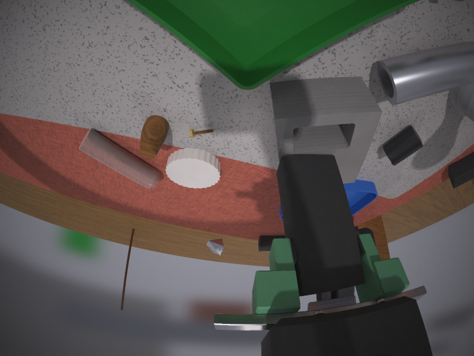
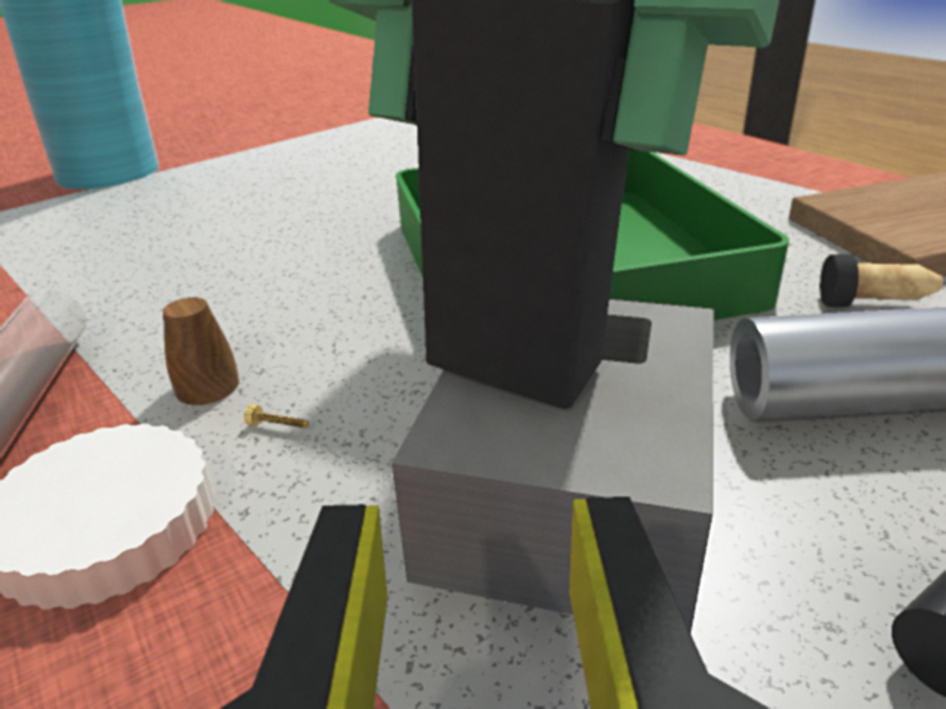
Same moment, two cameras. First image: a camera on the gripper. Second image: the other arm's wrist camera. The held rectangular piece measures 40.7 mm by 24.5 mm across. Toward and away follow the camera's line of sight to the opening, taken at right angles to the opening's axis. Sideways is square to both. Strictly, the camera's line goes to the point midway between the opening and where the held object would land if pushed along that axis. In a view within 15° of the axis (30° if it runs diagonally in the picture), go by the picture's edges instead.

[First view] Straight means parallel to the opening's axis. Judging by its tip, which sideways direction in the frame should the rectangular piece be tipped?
Right
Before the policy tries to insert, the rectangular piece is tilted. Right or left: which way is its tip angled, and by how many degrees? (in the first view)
Left, 3 degrees
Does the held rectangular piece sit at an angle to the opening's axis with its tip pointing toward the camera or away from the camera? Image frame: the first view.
Toward
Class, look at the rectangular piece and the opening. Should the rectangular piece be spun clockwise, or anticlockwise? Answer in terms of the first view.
anticlockwise
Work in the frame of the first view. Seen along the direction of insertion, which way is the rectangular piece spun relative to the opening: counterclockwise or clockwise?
It's spun clockwise.
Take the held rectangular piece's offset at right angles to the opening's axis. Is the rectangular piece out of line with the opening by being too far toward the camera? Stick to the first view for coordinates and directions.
No
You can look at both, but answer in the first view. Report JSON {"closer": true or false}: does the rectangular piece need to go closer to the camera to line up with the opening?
{"closer": true}
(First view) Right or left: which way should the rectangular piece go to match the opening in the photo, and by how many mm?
Right, 17.2 mm
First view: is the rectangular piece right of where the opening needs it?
no
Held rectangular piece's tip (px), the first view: [305, 165]
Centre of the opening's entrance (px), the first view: [323, 138]
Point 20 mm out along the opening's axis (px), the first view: [330, 163]
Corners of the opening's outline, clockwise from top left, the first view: [293, 128], [355, 123], [349, 148], [293, 153]
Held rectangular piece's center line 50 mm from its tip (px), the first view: [319, 230]
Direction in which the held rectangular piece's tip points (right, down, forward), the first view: [-0.04, -0.86, 0.51]
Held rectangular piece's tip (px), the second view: [513, 360]
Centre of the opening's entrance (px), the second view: [575, 332]
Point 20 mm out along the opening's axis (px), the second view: [577, 269]
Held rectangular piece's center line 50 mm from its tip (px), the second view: [522, 178]
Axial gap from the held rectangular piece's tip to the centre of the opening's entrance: 3.7 mm
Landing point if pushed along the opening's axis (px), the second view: [514, 372]
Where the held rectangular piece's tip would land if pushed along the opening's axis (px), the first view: [304, 161]
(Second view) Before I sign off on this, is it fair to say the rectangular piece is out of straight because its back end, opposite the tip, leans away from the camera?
No
